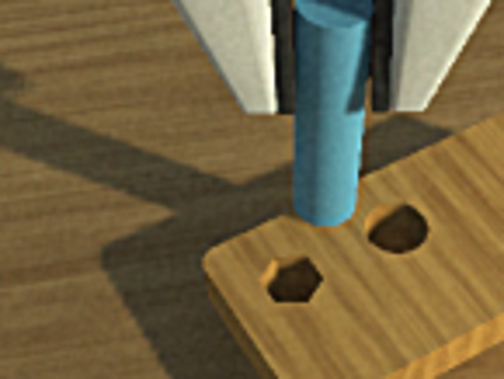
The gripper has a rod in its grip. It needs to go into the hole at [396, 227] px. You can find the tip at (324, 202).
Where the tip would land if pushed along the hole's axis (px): (324, 203)
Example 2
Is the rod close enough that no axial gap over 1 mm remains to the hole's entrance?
Yes
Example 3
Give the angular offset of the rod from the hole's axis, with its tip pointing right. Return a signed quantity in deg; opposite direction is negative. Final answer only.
-2
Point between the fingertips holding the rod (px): (333, 90)
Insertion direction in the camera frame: [-0.01, 0.48, 0.88]
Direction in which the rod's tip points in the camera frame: [-0.04, 0.48, 0.88]
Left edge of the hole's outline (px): (364, 225)
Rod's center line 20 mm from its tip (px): (329, 105)
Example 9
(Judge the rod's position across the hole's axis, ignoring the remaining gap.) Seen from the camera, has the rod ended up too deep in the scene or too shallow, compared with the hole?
Too deep
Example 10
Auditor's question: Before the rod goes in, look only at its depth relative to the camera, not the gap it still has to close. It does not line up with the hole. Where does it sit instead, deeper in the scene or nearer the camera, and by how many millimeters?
Deeper in the scene, 4 mm
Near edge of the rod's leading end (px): (322, 226)
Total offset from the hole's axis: 12 mm
